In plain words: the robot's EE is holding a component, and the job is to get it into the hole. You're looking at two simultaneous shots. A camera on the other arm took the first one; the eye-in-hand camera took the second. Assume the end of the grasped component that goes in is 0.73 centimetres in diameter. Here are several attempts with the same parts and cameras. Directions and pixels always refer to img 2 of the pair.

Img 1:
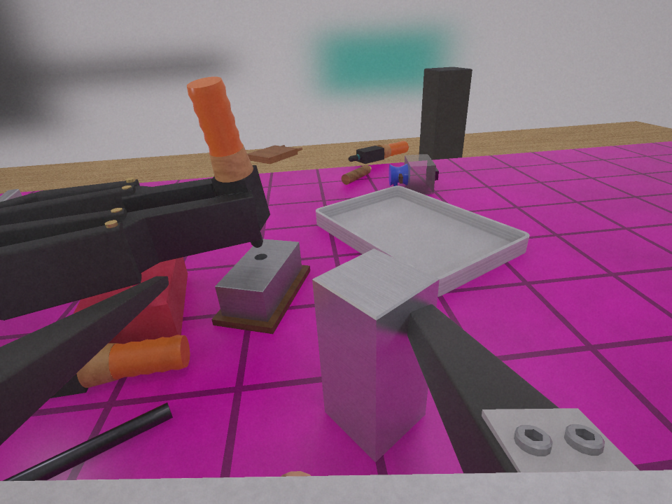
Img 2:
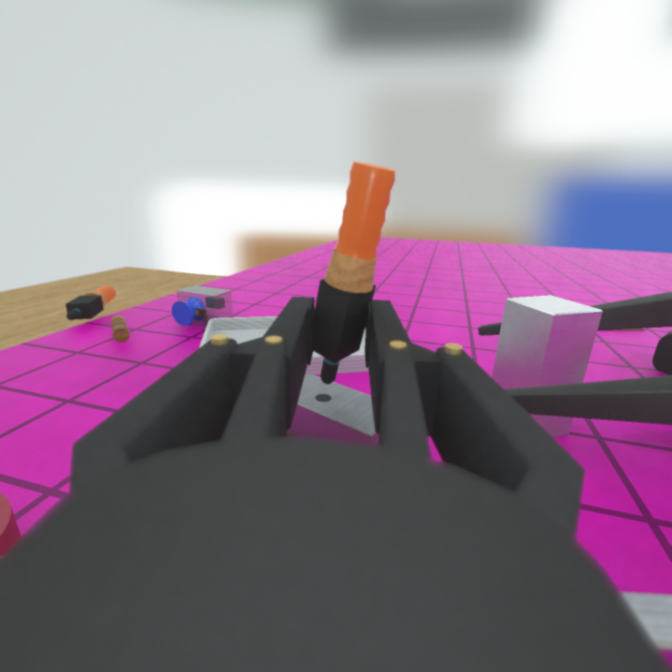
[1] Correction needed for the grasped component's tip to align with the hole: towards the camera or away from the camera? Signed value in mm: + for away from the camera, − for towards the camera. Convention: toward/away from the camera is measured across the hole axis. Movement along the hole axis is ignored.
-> +1

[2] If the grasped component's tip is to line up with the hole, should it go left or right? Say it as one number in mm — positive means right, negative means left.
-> -1
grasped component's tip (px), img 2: [326, 381]
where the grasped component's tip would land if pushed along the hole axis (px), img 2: [326, 398]
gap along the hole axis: 9 mm

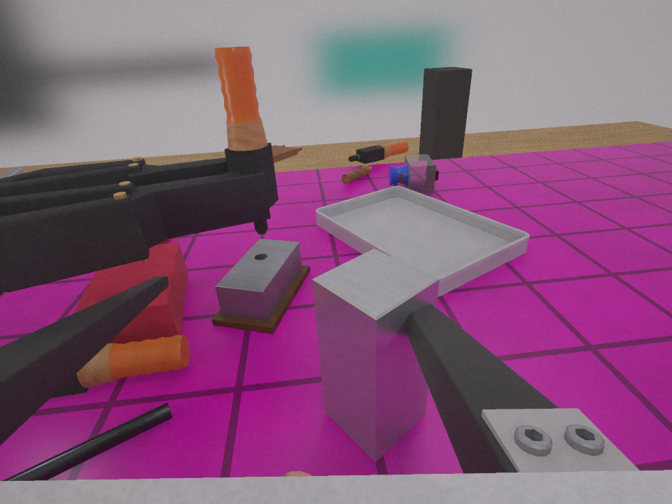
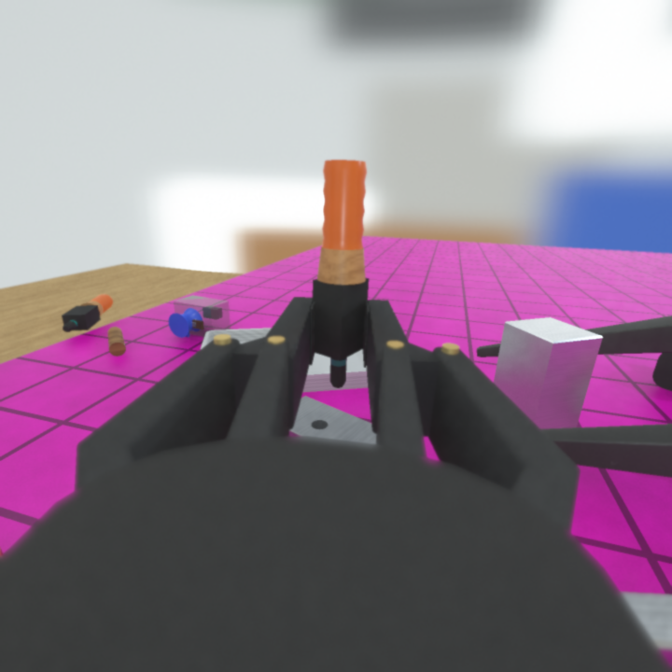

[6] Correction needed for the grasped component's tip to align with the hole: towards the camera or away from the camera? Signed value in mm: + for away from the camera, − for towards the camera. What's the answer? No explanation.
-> -2

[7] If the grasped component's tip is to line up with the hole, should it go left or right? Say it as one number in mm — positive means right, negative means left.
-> -8
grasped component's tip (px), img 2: [337, 385]
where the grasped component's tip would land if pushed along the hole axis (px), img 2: [336, 422]
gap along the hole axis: 19 mm

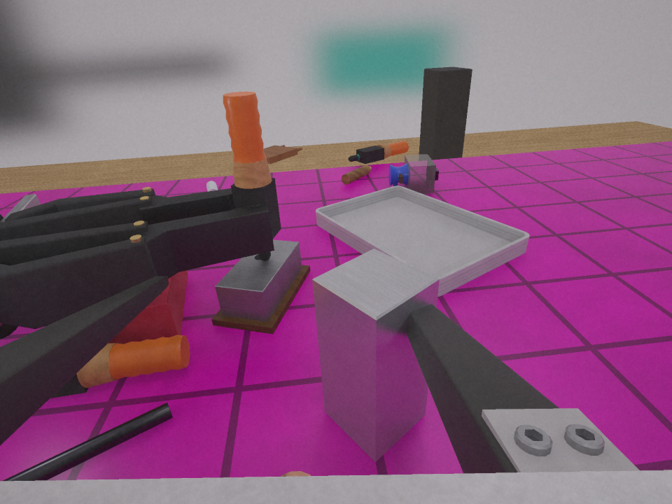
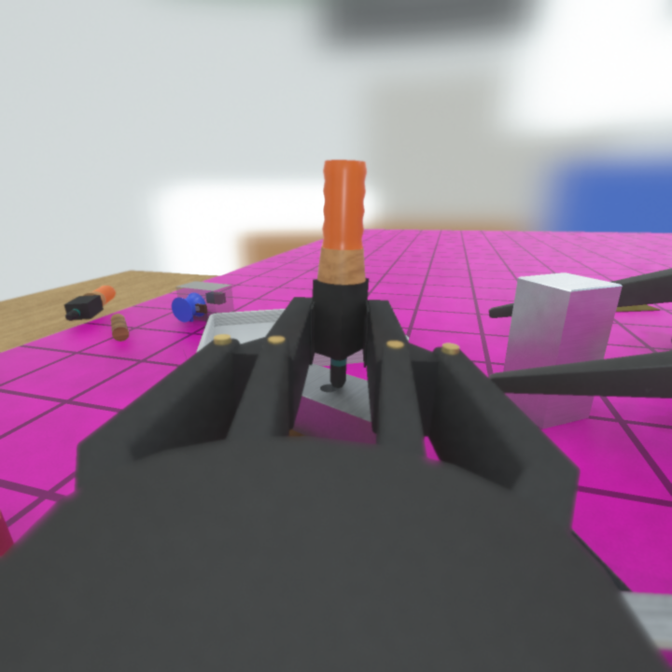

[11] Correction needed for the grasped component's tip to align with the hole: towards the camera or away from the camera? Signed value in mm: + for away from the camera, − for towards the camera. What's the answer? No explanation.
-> -2

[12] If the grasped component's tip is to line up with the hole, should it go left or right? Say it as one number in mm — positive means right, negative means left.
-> -4
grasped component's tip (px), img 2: [337, 385]
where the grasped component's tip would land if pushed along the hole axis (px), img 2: [337, 386]
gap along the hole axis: 0 mm
